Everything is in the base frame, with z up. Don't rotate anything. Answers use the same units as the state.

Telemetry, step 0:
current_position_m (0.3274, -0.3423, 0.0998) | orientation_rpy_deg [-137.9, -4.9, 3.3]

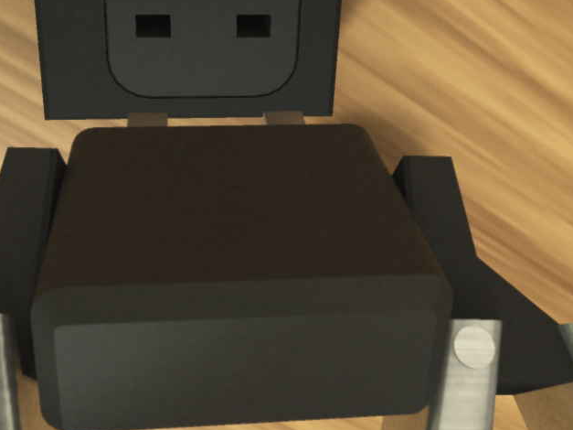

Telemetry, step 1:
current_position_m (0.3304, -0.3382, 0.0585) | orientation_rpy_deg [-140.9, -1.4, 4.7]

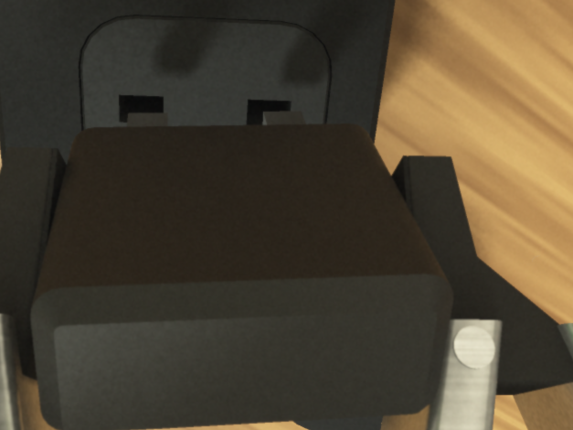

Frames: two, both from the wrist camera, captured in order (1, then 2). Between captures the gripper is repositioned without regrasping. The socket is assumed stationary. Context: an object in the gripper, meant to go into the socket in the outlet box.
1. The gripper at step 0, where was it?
(0.3274, -0.3423, 0.0998)
